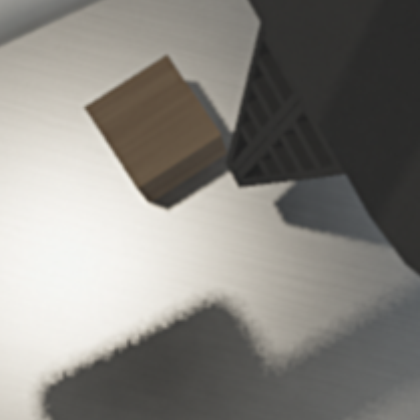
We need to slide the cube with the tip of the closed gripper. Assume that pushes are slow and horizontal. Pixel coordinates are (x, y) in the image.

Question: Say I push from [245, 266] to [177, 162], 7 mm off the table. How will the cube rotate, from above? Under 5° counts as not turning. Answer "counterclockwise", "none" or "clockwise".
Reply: none
